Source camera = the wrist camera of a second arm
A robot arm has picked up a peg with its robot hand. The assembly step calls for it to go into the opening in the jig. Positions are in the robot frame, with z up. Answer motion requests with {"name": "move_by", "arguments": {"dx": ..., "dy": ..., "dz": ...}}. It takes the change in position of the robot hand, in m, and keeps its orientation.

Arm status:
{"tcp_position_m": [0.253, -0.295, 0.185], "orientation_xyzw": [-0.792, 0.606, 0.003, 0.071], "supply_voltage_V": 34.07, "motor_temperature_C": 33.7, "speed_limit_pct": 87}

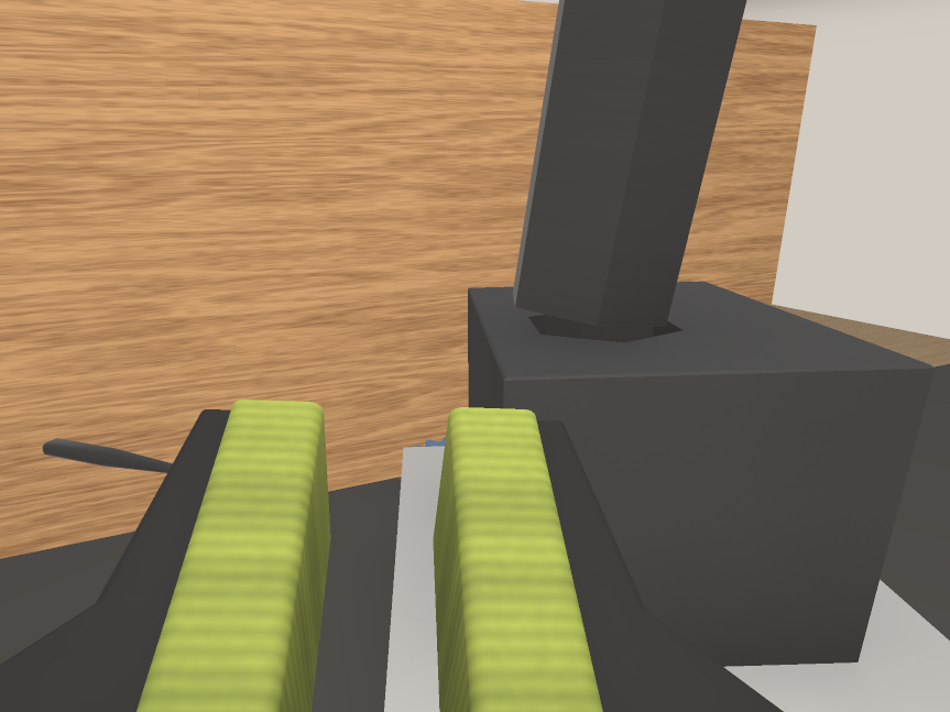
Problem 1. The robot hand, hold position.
{"name": "move_by", "arguments": {"dx": 0.000, "dy": 0.000, "dz": 0.000}}
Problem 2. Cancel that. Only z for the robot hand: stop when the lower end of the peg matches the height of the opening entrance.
{"name": "move_by", "arguments": {"dx": 0.000, "dy": 0.000, "dz": -0.005}}
